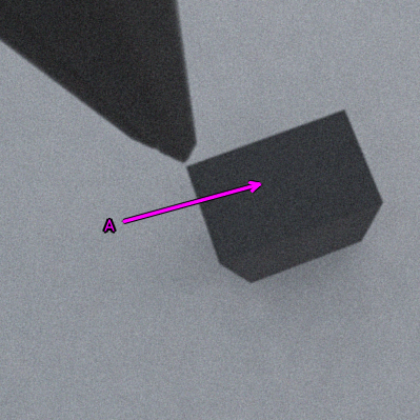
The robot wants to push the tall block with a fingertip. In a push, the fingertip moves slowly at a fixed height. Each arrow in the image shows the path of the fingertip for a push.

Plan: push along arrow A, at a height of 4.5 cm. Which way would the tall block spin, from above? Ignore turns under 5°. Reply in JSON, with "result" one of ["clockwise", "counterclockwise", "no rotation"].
{"result": "clockwise"}
